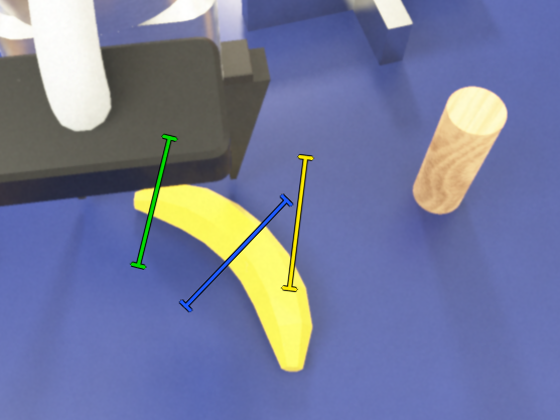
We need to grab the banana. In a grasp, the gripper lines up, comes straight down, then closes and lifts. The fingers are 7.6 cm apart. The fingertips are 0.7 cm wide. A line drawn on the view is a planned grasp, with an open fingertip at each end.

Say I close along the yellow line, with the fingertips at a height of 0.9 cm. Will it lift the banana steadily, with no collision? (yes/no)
no
